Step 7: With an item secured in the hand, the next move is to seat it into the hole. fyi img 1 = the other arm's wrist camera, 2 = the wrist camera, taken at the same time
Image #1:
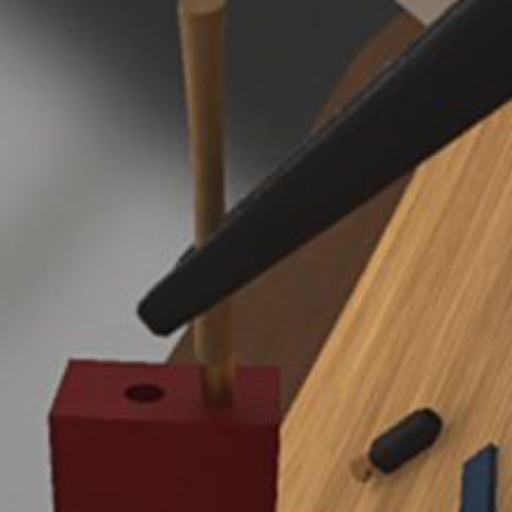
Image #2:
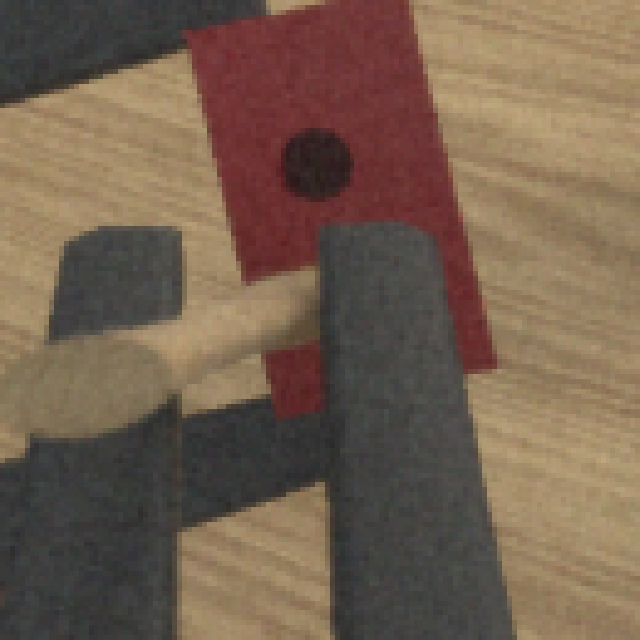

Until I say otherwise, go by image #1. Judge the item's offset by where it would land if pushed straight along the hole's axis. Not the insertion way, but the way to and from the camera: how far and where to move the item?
3 mm farther from the camera
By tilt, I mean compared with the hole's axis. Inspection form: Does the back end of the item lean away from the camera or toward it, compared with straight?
The back end leans 10.4° toward the camera.
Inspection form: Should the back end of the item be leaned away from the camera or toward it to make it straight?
The back end should be leaned 10.4° away from the camera.
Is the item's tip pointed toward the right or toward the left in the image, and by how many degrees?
Toward the right, 2.9°
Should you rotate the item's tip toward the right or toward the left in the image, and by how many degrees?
Toward the left, 2.9°
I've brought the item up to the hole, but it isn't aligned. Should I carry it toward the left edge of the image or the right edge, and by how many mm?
The left edge, 8 mm
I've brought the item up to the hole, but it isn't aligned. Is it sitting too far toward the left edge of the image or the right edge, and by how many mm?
The right edge, 8 mm
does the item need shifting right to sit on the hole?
no
